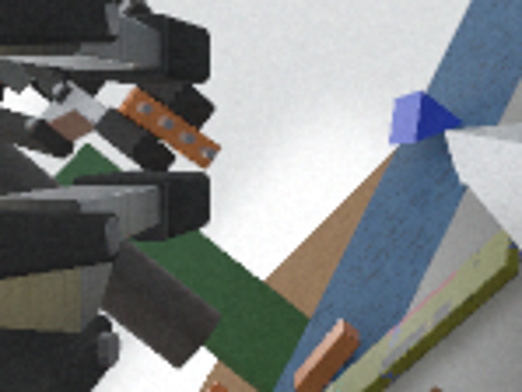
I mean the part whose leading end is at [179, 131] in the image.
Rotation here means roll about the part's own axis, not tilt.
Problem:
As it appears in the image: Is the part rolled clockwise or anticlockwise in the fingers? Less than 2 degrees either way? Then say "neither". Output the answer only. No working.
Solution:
Anticlockwise
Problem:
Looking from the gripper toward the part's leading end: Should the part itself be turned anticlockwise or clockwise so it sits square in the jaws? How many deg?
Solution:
4 degrees anticlockwise
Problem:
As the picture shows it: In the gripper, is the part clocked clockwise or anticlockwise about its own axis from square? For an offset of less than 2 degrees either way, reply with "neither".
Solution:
Anticlockwise
